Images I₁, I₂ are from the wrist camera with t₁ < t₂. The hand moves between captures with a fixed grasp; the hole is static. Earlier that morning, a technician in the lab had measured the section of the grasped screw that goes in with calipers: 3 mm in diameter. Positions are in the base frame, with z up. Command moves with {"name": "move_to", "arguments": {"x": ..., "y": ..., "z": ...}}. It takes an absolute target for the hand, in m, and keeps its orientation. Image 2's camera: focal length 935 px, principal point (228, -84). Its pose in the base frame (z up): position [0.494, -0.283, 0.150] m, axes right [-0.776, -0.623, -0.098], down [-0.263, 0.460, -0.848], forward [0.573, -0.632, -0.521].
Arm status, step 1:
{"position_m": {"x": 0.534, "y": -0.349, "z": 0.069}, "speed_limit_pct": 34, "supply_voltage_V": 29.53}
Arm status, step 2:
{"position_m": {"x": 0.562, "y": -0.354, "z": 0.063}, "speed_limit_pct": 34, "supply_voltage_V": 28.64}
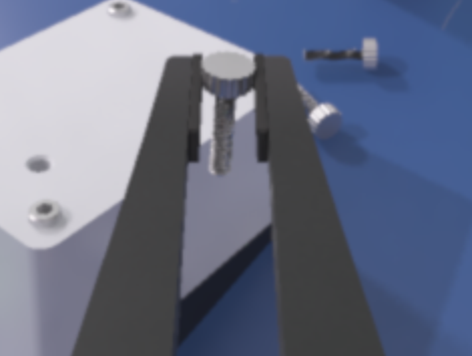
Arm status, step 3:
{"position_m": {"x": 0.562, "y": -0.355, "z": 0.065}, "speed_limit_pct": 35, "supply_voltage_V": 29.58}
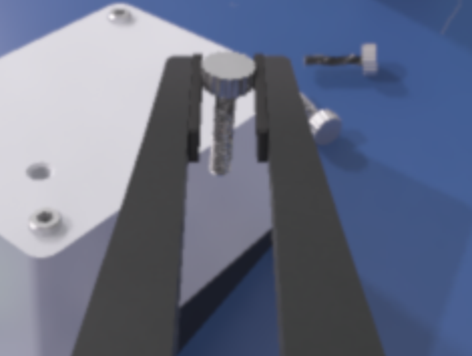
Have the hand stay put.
{"name": "move_to", "arguments": {"x": 0.562, "y": -0.355, "z": 0.065}}
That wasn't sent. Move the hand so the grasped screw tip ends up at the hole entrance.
{"name": "move_to", "arguments": {"x": 0.592, "y": -0.346, "z": 0.055}}
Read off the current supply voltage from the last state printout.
29.58 V
